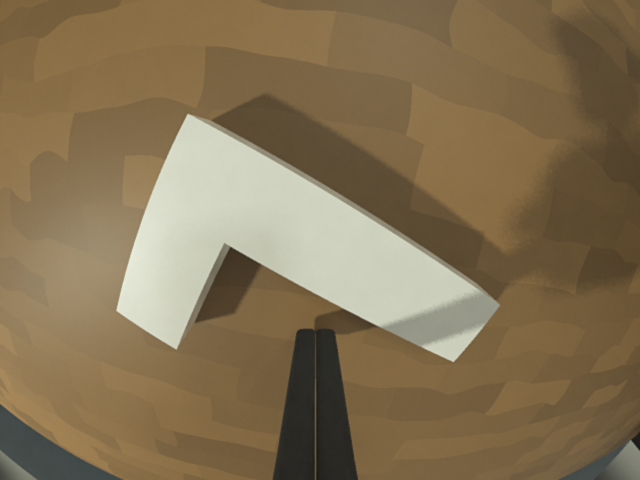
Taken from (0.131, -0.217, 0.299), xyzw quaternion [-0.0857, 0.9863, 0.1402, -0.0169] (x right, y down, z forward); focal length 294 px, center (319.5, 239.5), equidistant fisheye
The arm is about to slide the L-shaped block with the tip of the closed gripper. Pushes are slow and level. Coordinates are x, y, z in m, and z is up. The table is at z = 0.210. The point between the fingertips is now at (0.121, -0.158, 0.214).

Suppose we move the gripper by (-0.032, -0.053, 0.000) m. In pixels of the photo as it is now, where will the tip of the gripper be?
(445, 202)

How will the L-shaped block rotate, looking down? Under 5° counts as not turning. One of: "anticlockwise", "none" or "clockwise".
anticlockwise

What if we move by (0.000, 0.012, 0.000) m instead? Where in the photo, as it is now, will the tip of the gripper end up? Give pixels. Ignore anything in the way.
(310, 362)

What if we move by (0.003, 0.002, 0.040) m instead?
(301, 431)
